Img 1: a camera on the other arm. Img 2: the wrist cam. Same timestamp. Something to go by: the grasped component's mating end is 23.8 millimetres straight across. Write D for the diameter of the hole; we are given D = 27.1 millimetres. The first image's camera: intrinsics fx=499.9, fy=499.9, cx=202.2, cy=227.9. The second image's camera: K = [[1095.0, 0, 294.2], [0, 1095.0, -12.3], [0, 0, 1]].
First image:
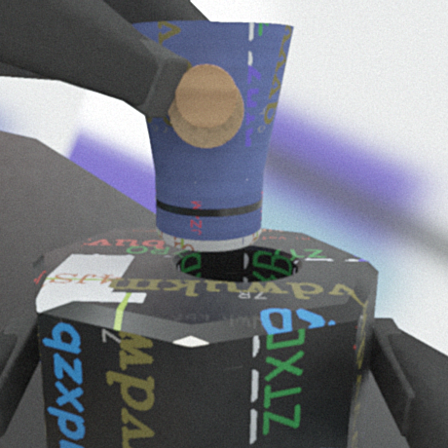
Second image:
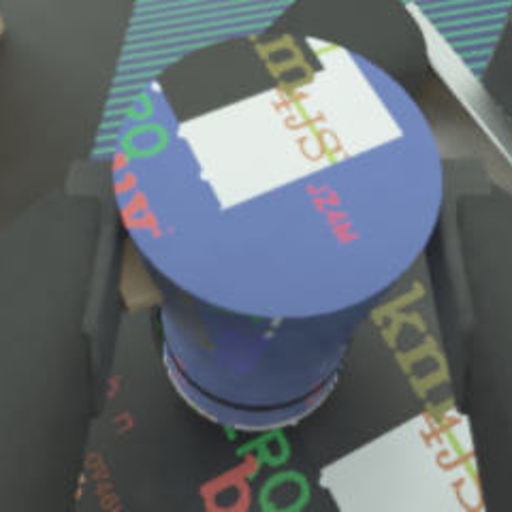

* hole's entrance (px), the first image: [236, 261]
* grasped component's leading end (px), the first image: [208, 233]
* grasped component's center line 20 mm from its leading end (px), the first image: [209, 145]
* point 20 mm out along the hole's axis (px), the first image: [239, 171]
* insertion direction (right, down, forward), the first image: [-0.01, 0.97, 0.23]
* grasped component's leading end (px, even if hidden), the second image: [253, 341]
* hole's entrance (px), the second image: [254, 305]
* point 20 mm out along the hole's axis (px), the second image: [251, 240]
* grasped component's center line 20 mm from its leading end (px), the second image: [263, 270]
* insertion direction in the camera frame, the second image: [-0.01, 0.63, 0.78]
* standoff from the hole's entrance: 5.4 mm
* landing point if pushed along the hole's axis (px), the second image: [254, 356]
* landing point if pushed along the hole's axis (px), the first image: [208, 256]
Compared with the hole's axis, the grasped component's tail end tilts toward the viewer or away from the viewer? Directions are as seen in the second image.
away
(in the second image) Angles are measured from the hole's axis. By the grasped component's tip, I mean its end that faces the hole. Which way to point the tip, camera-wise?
Away from the camera.
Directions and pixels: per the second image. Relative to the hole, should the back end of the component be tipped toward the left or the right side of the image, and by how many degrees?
Toward the left side, 5 degrees
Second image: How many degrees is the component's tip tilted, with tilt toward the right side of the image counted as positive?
-5°
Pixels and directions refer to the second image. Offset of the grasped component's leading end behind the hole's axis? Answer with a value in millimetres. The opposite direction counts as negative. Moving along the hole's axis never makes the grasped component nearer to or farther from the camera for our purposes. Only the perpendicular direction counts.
-7.2
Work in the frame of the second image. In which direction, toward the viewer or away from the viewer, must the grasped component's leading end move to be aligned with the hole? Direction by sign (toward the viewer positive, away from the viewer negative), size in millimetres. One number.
-7.2
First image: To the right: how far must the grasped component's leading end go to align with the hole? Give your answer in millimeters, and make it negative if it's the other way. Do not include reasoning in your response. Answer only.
6.5
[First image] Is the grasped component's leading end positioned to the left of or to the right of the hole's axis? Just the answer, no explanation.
left
